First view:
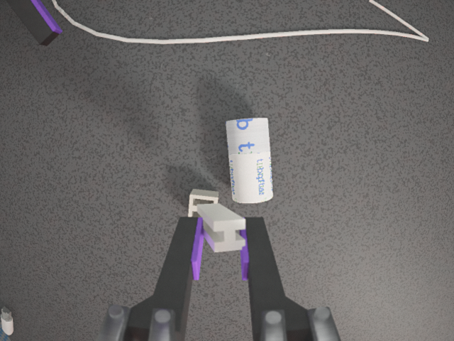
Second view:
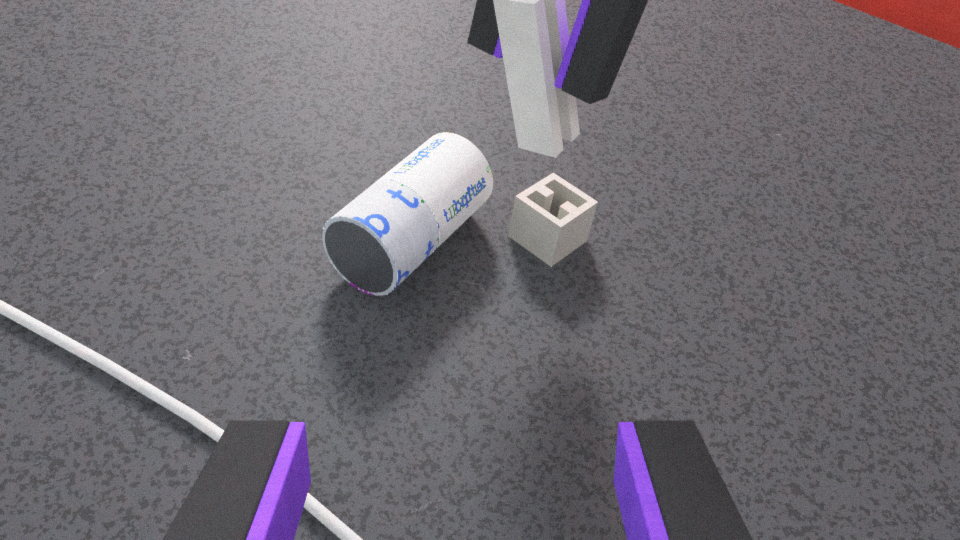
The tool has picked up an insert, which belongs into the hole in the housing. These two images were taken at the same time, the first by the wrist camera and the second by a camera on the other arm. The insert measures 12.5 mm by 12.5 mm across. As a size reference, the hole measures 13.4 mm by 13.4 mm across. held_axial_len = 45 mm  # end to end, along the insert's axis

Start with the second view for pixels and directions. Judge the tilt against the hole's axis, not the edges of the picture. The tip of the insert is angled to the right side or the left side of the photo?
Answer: It is angled to the right side.
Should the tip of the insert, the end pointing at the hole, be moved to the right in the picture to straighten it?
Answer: No
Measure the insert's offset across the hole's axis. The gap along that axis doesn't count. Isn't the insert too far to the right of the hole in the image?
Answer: No
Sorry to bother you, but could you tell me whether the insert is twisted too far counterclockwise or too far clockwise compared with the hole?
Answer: Counterclockwise
